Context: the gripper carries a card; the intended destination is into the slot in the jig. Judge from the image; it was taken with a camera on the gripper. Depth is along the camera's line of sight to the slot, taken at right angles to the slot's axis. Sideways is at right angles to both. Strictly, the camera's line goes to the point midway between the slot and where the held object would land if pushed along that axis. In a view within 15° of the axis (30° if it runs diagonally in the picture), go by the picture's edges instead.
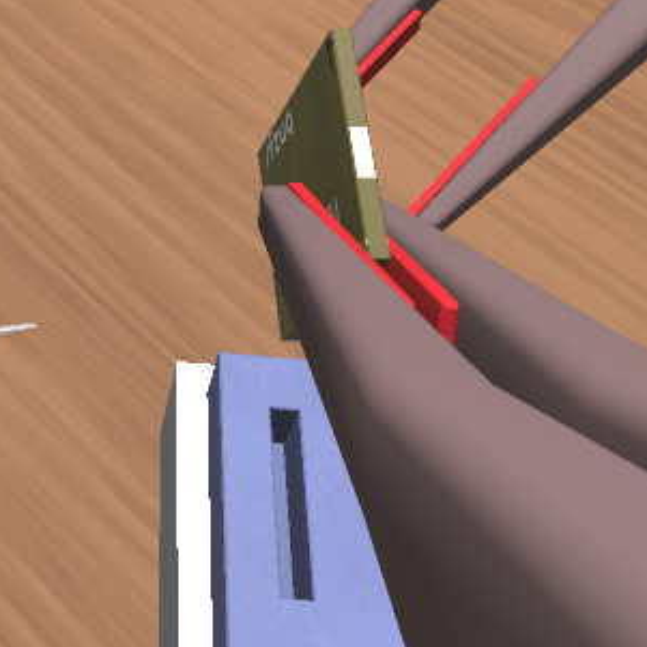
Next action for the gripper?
Tilt the card's rear end 8° left and 10° farther from the camera, pivoting on its leading end. Roll it 6° clockwise, as seen from its rear end. Shift the card 14 mm right and 12 mm closer to the camera. Then slide it straight in.
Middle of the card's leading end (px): (277, 243)
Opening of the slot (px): (291, 498)
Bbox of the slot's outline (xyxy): [270, 407, 313, 600]
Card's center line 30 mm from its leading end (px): (353, 146)
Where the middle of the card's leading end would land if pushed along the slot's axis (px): (231, 379)
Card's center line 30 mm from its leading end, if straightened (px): (330, 87)
